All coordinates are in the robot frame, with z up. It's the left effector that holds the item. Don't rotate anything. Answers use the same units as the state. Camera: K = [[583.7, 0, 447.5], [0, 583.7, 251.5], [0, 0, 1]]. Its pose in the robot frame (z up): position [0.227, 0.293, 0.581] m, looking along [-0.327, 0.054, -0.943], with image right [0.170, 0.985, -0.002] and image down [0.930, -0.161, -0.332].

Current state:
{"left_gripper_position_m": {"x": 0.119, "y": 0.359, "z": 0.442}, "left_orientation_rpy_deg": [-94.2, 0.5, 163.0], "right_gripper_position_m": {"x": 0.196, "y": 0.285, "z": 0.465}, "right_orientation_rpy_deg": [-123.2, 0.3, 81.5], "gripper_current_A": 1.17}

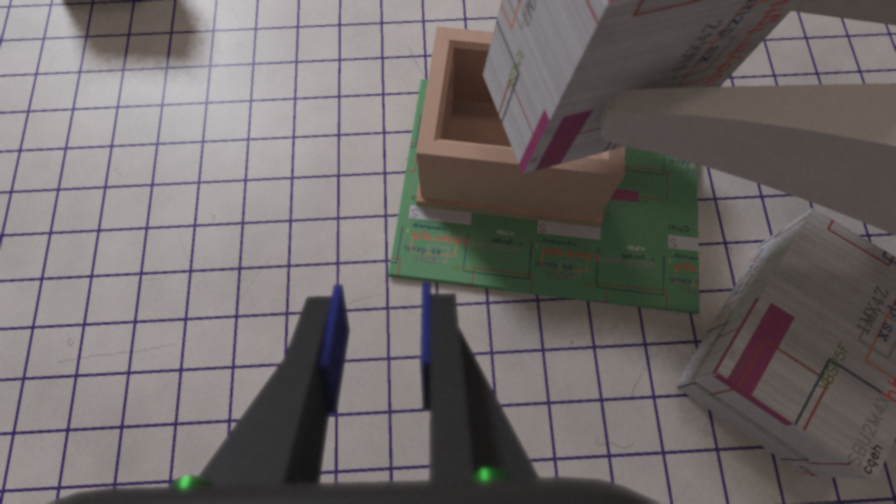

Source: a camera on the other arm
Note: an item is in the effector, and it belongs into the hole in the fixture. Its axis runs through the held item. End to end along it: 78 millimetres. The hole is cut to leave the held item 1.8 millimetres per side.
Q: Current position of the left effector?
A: {"x": 0.119, "y": 0.359, "z": 0.442}
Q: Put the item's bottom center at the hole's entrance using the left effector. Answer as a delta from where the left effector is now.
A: {"x": -0.020, "y": -0.012, "z": -0.021}
